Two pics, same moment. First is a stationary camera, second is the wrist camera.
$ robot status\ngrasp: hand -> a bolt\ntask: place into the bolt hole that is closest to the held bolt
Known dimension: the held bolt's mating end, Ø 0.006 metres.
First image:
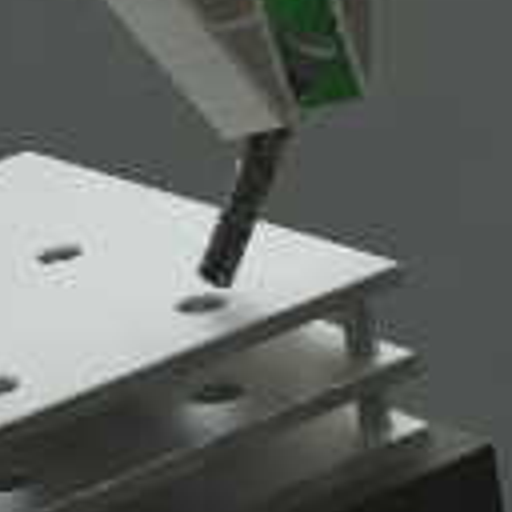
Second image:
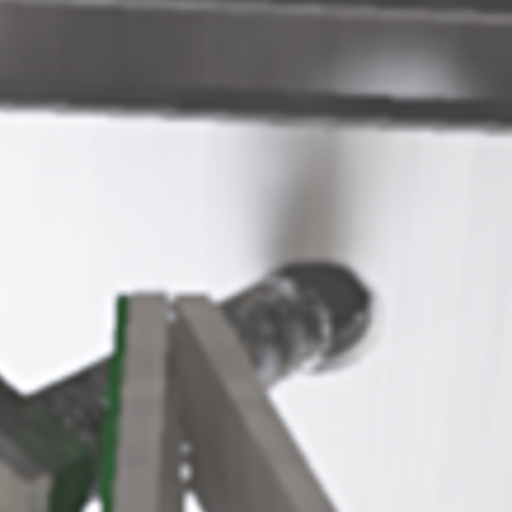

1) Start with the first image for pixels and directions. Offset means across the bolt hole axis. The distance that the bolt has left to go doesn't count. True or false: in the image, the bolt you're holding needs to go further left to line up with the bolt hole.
True

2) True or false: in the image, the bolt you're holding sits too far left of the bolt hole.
False

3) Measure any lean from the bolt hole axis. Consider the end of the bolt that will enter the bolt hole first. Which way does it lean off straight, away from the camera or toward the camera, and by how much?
Away from the camera, 8°

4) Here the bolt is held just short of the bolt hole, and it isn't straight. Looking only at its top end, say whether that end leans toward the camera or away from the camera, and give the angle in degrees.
Toward the camera, 8°

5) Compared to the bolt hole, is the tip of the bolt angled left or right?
Left.

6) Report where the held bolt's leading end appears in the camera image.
x=213, y=278

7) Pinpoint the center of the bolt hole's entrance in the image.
x=200, y=303

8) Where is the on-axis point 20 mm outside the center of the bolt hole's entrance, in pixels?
x=178, y=173

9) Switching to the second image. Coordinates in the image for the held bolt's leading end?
x=281, y=325

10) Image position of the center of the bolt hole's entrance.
x=314, y=317

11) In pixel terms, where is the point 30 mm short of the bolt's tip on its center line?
x=50, y=453

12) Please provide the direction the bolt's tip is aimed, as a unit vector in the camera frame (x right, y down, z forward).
[0.32, -0.26, 0.91]

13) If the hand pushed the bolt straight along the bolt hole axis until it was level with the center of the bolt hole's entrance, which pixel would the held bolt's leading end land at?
x=282, y=291

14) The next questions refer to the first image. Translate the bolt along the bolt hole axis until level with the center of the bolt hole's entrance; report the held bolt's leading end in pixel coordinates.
x=217, y=301
